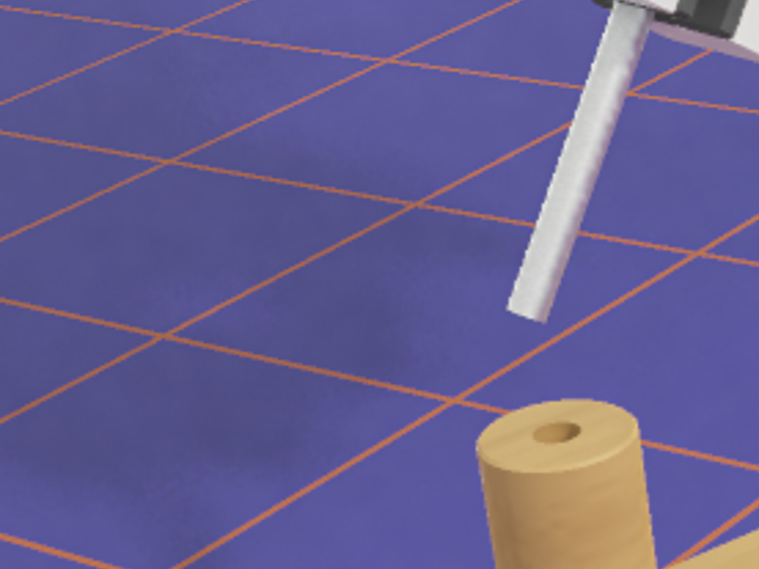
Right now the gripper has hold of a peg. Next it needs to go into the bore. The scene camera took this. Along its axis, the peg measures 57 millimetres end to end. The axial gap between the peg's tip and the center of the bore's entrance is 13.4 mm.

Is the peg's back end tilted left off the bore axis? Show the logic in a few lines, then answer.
Leading end at (525, 316)
30 mm back along its center line: (629, 23)
If it were straight, that would be at (481, 17)
The difference has a component of 148.1 px right
At about 10.57 px/mm, that's 148.1 / 10.57 = 14.0 mm
Its back end leans asin(14.0 / 30) = 28° that way, so its leading end points left
Answer: No
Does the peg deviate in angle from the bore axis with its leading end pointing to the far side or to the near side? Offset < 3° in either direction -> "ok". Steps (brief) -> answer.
If it were straight, the peg would be seen about 68° from end-on
It's seen about 89° from end-on
Its back end leans 89 - 68 = 21° to the far side, so its leading end points to the near side
Answer: Near side
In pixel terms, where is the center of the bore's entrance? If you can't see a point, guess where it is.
(556, 432)
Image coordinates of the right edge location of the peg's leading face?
(545, 323)
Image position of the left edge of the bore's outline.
(532, 436)
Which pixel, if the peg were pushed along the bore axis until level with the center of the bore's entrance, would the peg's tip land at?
(544, 439)
